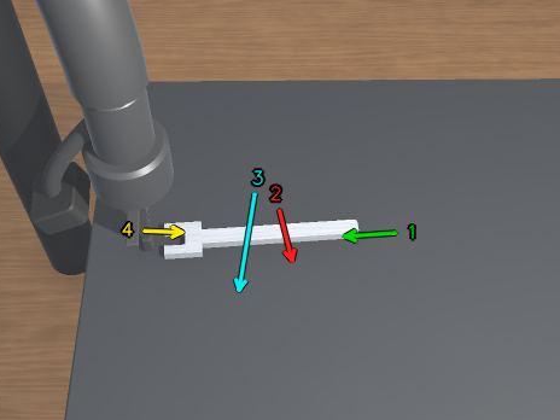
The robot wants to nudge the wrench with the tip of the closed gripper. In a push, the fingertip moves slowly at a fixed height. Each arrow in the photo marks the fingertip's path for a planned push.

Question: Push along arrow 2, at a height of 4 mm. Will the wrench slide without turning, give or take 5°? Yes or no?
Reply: No
